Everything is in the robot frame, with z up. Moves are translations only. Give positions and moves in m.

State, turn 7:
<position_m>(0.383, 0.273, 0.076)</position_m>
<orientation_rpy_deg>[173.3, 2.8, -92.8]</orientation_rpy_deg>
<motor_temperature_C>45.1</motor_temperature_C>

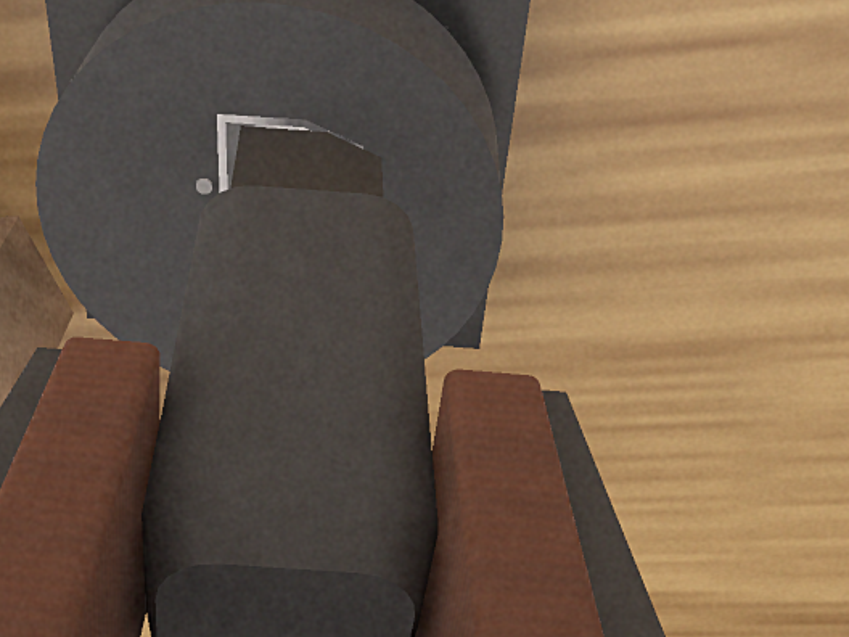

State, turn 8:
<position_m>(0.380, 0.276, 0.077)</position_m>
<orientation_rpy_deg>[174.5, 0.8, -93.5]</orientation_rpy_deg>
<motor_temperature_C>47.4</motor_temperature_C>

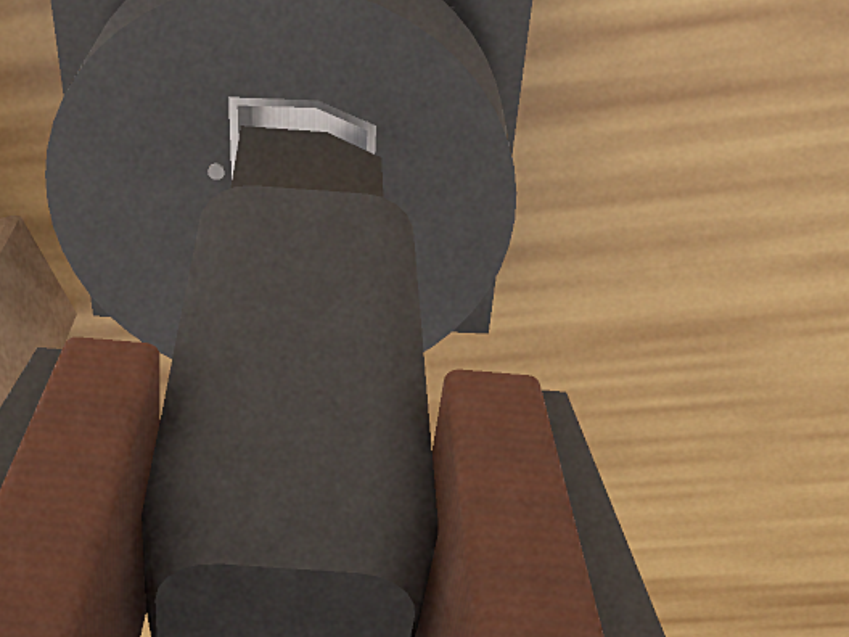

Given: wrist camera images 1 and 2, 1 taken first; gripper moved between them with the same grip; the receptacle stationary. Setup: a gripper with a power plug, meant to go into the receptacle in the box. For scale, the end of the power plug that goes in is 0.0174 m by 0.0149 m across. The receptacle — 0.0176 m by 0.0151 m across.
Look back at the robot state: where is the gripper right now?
(0.380, 0.276, 0.077)
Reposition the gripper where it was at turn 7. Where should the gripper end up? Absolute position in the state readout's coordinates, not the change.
(0.383, 0.273, 0.076)
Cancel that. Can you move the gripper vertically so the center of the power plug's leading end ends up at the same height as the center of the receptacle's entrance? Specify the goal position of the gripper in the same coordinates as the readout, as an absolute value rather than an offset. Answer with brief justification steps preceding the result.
Now at (0.380, 0.276, 0.077)
Move by (0.000, 0.000, -0.012)
x: 0.380 + 0.000 = 0.380
y: 0.276 + 0.000 = 0.276
z: 0.077 - 0.012 = 0.065
Answer: (0.380, 0.276, 0.065)
